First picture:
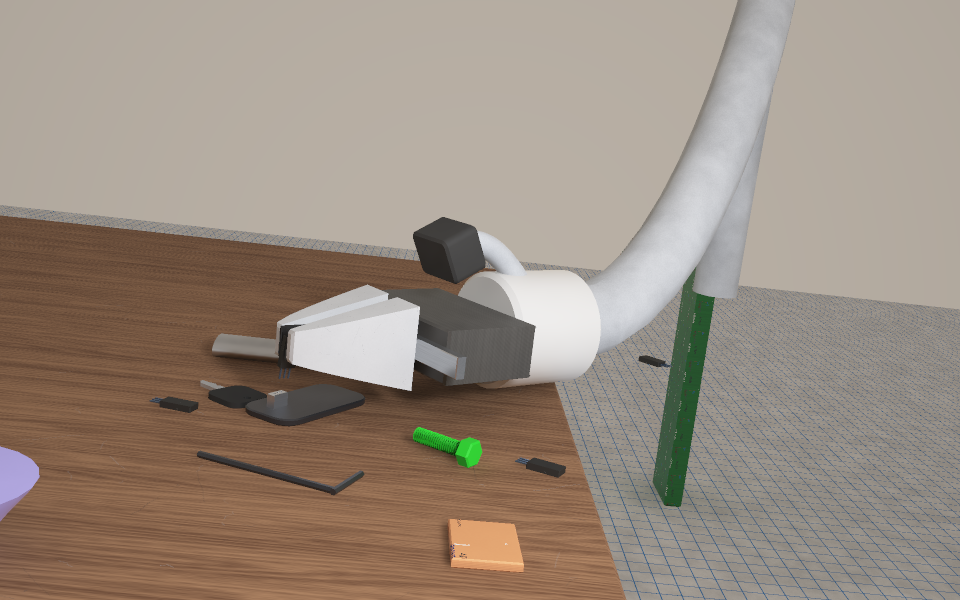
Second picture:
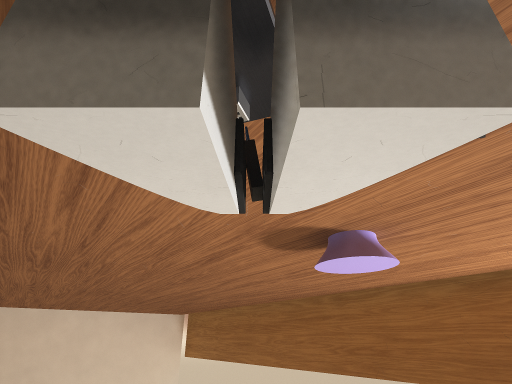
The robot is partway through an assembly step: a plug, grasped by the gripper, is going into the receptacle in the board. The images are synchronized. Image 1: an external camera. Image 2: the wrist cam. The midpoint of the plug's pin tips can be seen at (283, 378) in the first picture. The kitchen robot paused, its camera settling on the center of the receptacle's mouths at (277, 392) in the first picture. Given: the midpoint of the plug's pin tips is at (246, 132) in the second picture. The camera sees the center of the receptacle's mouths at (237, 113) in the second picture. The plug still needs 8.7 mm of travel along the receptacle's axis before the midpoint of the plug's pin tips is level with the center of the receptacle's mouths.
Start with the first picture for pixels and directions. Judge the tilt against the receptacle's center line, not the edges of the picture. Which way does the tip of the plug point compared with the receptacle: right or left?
Left
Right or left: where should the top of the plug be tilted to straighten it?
left
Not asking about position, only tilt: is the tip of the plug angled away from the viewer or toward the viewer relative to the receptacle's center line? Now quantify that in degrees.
6.6 degrees away
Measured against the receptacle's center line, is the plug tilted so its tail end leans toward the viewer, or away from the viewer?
toward
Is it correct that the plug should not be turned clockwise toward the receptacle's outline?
Yes
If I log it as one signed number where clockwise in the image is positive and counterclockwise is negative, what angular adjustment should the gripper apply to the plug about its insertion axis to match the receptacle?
-20.2°
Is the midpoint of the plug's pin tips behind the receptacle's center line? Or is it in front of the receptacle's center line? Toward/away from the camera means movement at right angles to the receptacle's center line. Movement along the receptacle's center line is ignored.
in front
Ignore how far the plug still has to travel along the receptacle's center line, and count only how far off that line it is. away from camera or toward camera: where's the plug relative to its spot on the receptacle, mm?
toward camera, 2.4 mm
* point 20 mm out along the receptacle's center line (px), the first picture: (280, 356)
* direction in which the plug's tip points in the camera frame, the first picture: [-0.24, 0.93, 0.29]
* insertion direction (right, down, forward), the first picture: [-0.11, 0.97, 0.20]
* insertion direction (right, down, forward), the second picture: [0.00, -0.90, 0.44]
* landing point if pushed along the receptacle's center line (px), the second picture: (246, 112)
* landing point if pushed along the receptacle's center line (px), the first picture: (282, 394)
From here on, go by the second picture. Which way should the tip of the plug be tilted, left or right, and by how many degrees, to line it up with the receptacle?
Right, 8.8 degrees
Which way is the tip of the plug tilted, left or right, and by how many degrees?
Left, 8.8 degrees
